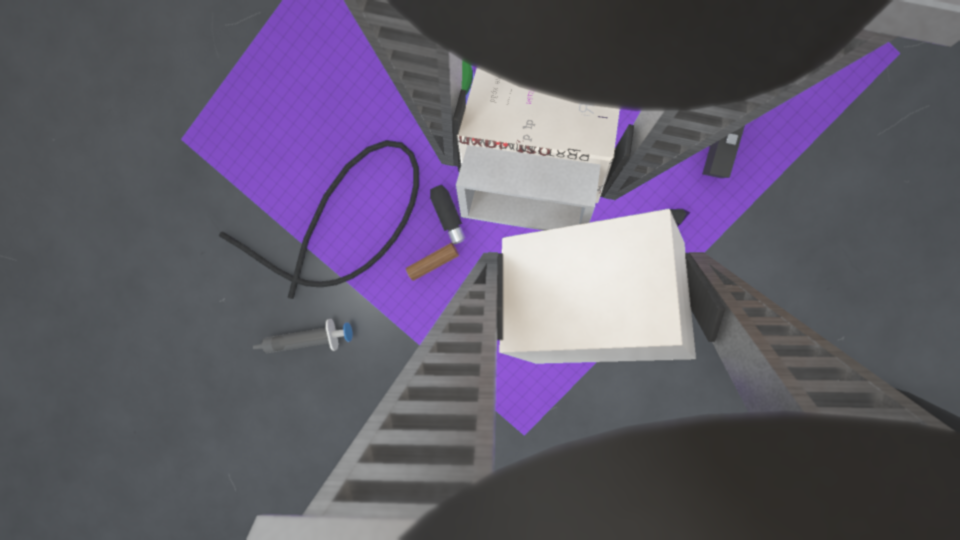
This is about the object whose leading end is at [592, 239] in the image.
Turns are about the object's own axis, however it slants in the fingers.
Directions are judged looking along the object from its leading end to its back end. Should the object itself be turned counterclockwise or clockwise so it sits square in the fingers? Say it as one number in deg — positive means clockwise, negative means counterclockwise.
-27
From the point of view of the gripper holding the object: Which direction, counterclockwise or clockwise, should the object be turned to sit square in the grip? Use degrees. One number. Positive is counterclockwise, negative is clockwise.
-27
